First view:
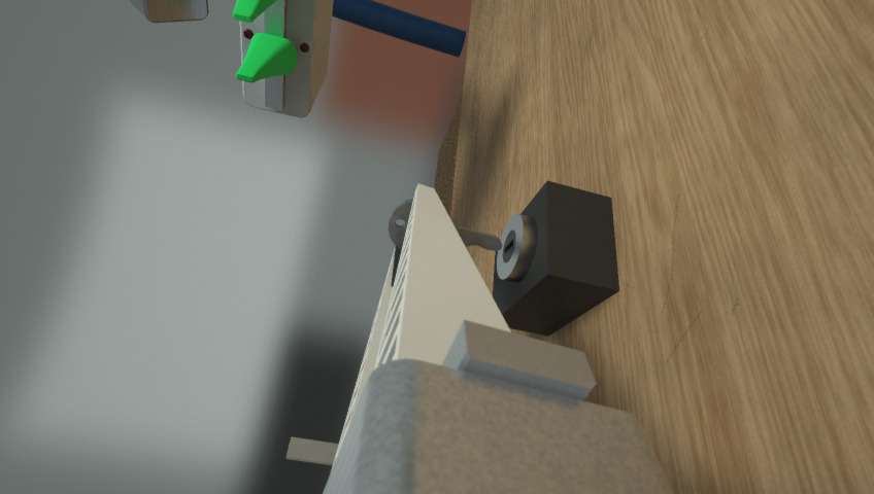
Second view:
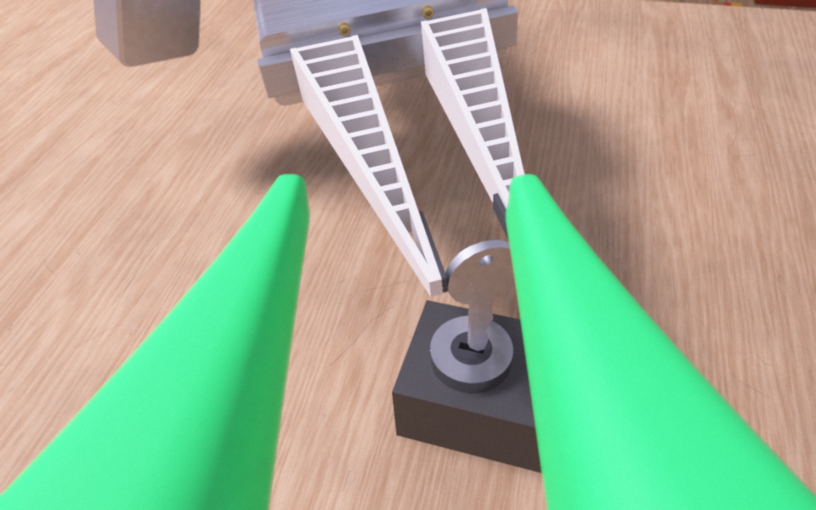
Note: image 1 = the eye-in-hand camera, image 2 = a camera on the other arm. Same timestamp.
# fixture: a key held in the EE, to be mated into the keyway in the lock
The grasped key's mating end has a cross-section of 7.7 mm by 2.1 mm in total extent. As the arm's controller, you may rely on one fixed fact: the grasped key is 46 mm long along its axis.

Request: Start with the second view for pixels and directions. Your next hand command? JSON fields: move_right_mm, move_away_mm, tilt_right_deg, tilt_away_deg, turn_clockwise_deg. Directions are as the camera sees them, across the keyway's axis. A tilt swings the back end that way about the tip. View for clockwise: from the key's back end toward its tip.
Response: {"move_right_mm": -2.7, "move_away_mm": 1.4, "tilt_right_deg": 0, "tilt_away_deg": 0, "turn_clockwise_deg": 35}
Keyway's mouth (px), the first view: (509, 246)
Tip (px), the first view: (501, 246)
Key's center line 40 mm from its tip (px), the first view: (404, 223)
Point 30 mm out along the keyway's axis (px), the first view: (436, 229)
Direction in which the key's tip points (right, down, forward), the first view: [0.96, 0.22, 0.18]
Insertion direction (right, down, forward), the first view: [0.96, 0.22, 0.17]
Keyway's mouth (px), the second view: (471, 347)
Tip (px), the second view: (479, 347)
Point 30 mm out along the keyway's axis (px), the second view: (474, 286)
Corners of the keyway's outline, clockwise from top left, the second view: (460, 341), (484, 347), (483, 354), (458, 348)
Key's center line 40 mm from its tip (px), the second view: (484, 261)
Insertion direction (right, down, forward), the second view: [0.04, 0.70, 0.71]
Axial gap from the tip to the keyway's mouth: 0.0023 m
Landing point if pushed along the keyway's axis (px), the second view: (479, 351)
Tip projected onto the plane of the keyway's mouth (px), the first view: (506, 247)
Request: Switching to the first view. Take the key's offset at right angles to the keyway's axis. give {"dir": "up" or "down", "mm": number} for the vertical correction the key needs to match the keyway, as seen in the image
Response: {"dir": "up", "mm": 0.8}
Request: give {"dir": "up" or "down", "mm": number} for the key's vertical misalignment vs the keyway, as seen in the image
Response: {"dir": "down", "mm": 0.8}
